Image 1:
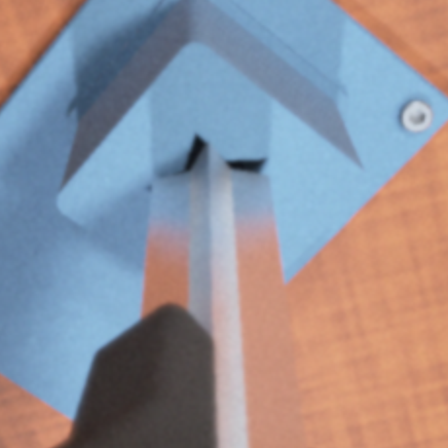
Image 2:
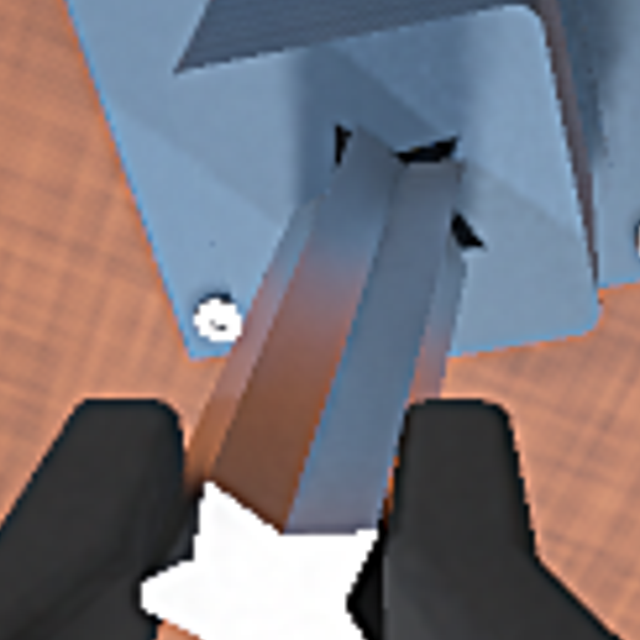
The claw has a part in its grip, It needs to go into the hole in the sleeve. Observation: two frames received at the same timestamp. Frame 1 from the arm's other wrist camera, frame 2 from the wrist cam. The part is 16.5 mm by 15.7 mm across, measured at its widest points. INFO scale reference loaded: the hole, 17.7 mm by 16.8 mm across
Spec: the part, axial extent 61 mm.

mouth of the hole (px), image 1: (211, 191)
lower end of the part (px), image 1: (211, 194)
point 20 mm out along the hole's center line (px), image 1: (215, 261)
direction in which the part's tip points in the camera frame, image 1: [0.02, -0.43, 0.90]
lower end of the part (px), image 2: (389, 211)
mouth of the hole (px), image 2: (390, 208)
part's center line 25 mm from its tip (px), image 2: (349, 333)
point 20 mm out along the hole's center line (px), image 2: (372, 314)
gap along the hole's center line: 0.8 mm
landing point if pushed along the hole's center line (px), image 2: (389, 208)
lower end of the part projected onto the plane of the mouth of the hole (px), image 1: (211, 191)
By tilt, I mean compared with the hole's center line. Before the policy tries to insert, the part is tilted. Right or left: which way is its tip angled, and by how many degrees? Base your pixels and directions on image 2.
Right, 3 degrees
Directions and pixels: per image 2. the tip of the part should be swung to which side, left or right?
left
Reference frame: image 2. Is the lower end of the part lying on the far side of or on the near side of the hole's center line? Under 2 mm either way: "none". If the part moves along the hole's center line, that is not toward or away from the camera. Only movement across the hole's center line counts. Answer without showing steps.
none
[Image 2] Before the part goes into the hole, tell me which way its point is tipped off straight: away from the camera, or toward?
Away
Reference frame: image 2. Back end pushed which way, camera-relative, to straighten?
Away from the camera.
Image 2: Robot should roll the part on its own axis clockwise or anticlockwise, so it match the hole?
anticlockwise
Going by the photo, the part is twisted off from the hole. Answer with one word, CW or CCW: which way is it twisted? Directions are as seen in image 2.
CW
